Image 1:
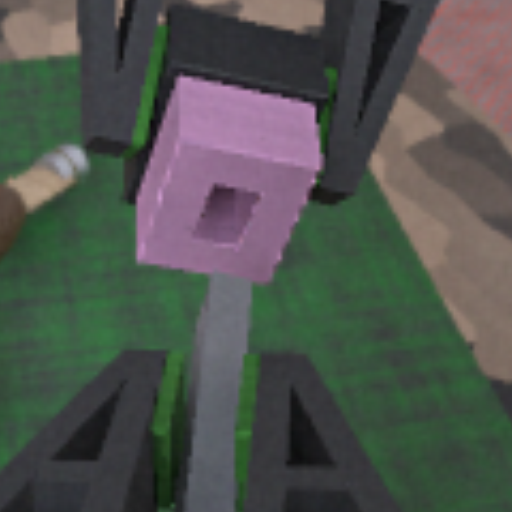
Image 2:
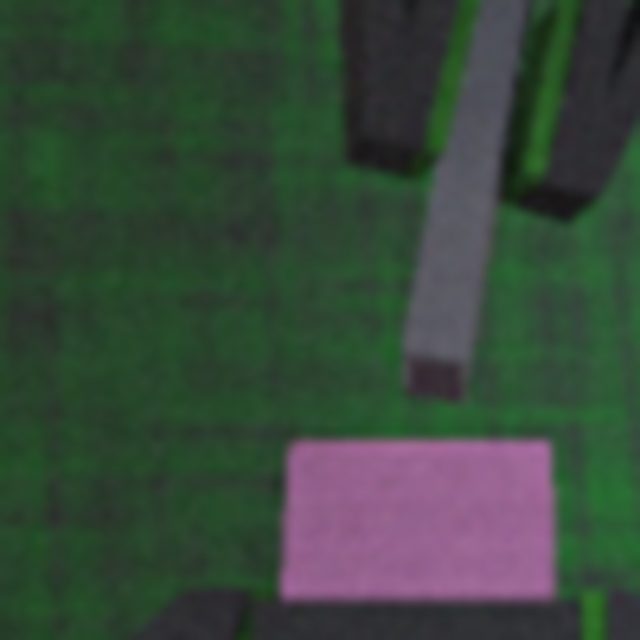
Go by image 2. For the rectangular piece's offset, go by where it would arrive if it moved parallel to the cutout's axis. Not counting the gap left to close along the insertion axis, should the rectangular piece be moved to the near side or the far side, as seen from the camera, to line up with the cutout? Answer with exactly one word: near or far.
near
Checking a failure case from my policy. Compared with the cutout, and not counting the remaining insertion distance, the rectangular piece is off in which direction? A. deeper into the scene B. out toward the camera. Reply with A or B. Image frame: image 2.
A
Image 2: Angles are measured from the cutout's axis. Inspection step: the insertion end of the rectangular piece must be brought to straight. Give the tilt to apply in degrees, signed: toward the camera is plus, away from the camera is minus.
8°
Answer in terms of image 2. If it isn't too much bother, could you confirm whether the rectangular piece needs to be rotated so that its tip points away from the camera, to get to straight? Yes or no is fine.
No
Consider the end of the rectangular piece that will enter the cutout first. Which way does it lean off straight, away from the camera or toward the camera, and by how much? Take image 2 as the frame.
Away from the camera, 8°
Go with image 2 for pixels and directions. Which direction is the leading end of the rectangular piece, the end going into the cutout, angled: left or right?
left
